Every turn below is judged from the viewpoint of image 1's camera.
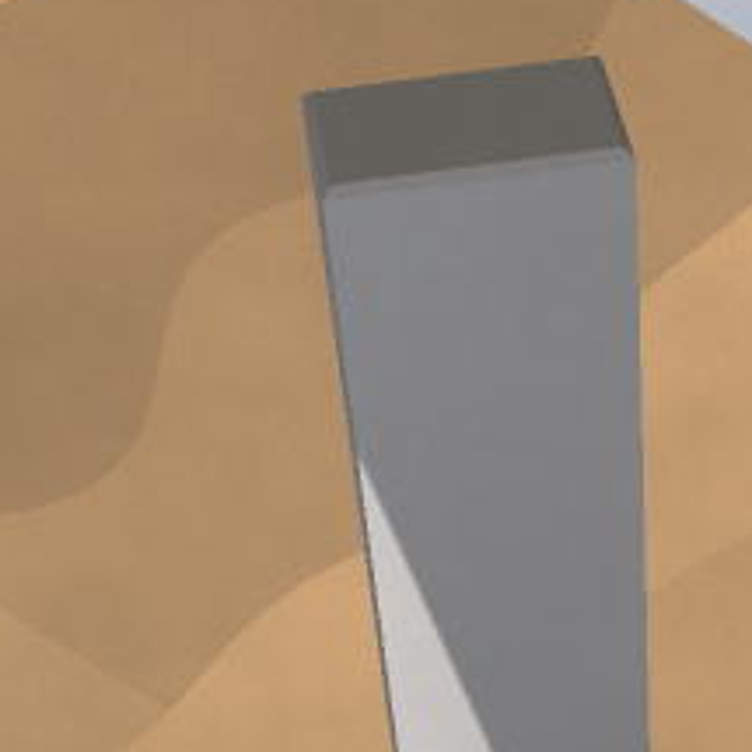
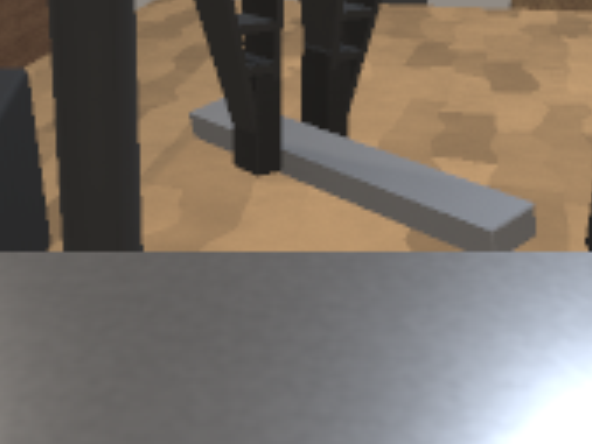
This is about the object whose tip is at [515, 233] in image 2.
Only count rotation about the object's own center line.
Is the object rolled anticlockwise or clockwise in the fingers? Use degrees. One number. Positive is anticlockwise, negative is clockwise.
+13
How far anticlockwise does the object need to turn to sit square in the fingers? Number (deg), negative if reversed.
-13
